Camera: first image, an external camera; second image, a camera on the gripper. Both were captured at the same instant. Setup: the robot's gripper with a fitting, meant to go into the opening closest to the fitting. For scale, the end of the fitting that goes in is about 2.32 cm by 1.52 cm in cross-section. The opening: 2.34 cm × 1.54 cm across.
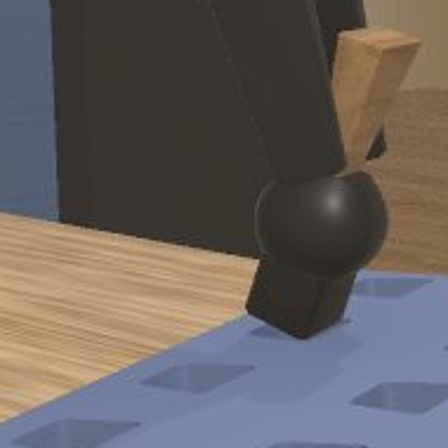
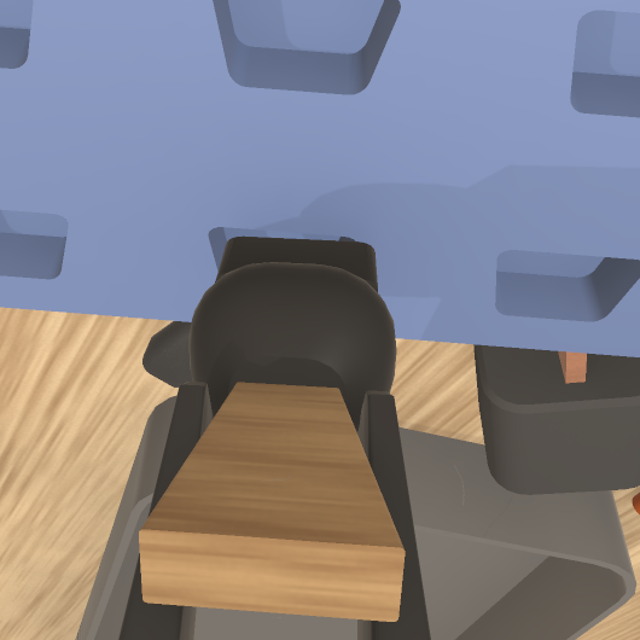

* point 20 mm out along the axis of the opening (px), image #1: (294, 230)
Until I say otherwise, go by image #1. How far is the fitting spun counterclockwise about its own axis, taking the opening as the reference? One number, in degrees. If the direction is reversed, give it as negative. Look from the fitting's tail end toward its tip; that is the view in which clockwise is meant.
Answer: +4
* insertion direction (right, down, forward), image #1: [0.04, 0.99, 0.16]
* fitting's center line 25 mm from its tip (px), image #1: (327, 202)
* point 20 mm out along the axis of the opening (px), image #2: (274, 366)
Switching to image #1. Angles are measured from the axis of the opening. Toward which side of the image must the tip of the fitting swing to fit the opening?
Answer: Right
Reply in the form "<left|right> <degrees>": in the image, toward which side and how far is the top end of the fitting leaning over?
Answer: right 18
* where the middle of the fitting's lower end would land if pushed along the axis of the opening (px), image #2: (299, 267)
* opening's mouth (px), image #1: (297, 328)
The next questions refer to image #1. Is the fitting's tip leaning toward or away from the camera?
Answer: It's leaning away from the camera.
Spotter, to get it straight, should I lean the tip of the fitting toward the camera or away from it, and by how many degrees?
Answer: Toward the camera, 6°
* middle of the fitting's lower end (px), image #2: (299, 279)
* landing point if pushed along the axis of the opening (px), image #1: (290, 331)
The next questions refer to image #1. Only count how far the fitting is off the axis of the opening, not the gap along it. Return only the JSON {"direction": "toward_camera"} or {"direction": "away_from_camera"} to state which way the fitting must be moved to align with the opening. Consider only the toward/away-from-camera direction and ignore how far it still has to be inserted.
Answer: {"direction": "away_from_camera"}
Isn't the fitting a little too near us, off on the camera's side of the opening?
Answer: Yes
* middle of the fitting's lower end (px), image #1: (290, 317)
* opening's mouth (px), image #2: (280, 265)
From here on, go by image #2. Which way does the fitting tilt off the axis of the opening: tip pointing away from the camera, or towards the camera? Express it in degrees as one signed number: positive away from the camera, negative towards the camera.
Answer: +19
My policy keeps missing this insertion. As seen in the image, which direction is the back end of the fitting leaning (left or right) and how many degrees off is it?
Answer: Left, 2 degrees
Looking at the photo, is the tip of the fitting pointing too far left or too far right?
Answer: It's pointing too far right.
